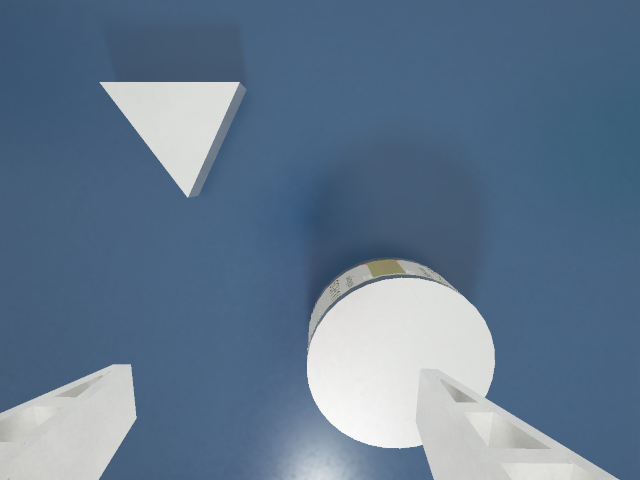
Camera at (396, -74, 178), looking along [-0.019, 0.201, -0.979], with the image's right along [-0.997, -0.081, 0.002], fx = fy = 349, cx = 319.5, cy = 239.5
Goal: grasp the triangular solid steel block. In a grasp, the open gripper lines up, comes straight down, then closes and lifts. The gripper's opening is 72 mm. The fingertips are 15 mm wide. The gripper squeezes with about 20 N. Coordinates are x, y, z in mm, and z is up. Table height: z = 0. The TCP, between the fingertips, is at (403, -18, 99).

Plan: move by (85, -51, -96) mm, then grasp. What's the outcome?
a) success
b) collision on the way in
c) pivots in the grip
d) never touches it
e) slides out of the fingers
b
